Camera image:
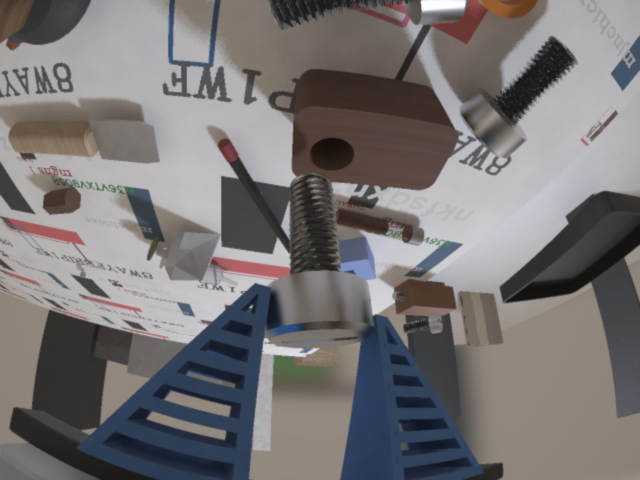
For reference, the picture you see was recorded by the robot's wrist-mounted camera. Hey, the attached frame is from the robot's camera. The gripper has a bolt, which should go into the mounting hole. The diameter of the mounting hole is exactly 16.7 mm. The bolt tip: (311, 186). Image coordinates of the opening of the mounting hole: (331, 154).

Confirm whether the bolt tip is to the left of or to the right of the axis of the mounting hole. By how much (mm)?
left, 7.7 mm
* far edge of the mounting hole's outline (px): (331, 170)
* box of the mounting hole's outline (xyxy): [309, 137, 354, 170]
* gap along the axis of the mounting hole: 9.9 mm

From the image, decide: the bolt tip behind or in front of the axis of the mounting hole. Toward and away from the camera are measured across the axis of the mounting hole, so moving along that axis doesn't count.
behind

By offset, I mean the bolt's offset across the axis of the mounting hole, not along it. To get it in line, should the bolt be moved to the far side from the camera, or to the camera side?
To the camera side, 6.7 mm.
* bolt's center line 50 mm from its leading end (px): (318, 322)

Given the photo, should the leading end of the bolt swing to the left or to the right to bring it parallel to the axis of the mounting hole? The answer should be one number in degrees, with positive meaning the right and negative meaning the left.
4

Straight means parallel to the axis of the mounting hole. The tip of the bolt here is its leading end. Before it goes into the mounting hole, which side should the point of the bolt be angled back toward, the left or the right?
It should be angled back toward the right.
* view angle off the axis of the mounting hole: 42°
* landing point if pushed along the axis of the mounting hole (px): (311, 167)
